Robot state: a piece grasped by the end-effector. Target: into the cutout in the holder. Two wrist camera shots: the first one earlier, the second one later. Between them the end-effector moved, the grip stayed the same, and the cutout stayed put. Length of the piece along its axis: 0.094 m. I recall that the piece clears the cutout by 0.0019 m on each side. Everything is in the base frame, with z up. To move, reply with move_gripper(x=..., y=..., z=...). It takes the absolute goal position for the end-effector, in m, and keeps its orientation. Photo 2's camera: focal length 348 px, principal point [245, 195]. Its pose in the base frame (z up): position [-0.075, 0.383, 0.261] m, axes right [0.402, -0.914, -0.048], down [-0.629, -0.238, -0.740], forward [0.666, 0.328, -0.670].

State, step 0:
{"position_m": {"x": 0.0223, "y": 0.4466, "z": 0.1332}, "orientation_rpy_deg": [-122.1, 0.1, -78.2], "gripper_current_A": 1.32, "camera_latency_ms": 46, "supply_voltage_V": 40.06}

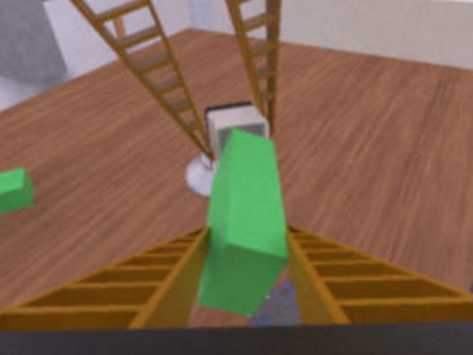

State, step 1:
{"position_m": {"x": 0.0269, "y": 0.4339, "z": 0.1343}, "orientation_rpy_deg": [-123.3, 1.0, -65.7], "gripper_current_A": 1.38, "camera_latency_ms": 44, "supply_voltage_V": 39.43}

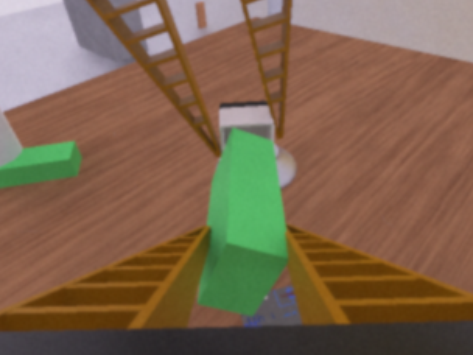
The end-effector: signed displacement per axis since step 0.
{"x": 0.0046, "y": -0.0127, "z": 0.0011}
